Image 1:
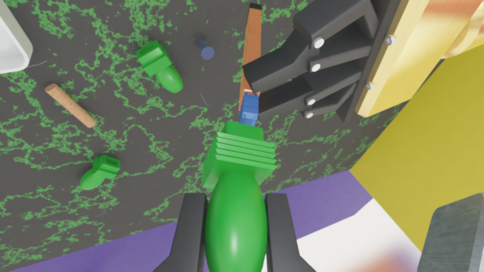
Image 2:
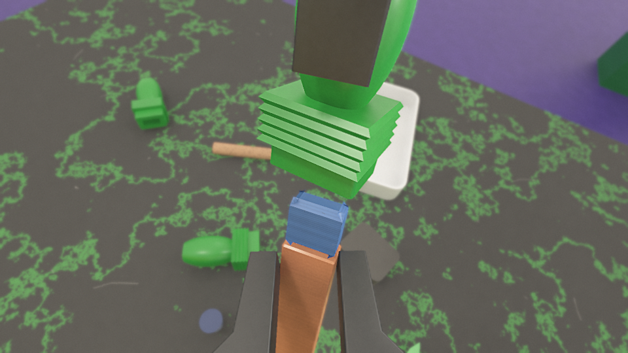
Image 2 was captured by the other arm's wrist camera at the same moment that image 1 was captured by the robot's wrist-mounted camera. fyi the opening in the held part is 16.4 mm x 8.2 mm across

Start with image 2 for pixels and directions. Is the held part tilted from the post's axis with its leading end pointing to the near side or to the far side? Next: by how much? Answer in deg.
Far side, 4°

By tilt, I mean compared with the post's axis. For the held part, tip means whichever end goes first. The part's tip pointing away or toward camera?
away

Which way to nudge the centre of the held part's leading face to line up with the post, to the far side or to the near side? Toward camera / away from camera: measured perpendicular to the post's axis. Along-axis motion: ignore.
Near side

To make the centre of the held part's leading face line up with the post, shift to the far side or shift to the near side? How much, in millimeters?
Near side, 5 mm

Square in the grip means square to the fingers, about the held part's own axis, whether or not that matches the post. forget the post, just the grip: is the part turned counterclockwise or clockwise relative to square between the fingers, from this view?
clockwise

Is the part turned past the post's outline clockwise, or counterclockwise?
clockwise

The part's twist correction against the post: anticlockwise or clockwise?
The twist correction is anticlockwise.

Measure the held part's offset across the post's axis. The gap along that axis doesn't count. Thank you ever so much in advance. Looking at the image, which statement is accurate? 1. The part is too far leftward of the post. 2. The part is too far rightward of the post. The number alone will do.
1

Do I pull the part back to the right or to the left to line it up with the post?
right
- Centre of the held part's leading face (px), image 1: (236, 140)
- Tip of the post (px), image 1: (247, 126)
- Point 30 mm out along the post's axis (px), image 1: (244, 178)
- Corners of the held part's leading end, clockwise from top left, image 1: (226, 119), (263, 128), (244, 156), (212, 150)
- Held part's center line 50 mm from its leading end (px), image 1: (235, 247)
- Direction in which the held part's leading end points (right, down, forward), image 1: [0.00, -0.79, 0.61]
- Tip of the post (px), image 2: (320, 201)
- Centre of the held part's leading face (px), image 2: (322, 168)
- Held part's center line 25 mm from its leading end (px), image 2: (339, 84)
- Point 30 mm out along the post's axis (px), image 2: (339, 101)
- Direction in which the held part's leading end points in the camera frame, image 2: [-0.15, 0.82, 0.55]
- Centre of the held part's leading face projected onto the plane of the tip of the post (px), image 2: (318, 191)
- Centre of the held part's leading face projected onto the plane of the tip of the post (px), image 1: (237, 127)
